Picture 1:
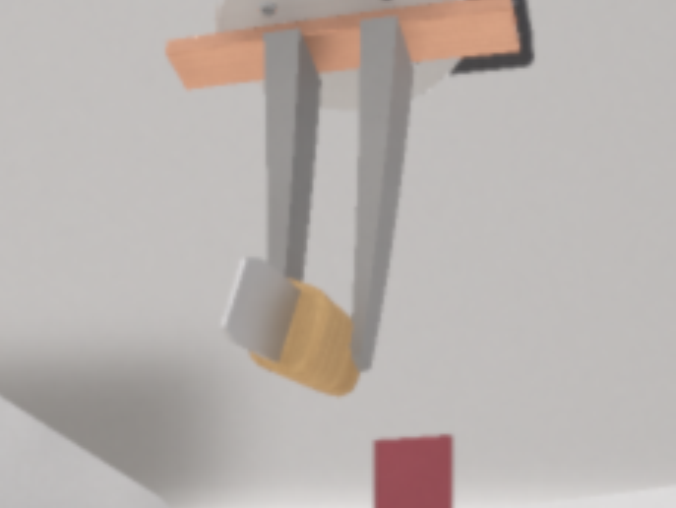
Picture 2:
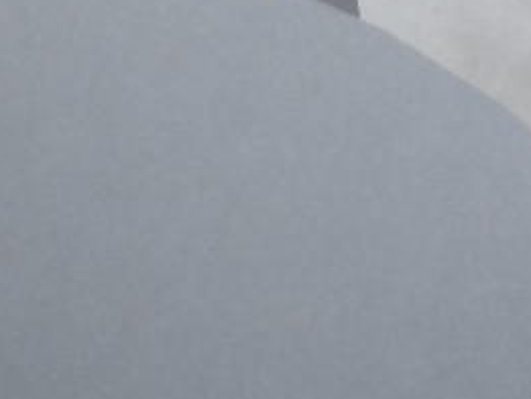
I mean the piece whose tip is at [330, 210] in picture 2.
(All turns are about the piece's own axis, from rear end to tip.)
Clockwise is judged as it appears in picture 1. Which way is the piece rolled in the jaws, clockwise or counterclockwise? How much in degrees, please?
Clockwise, 18 degrees
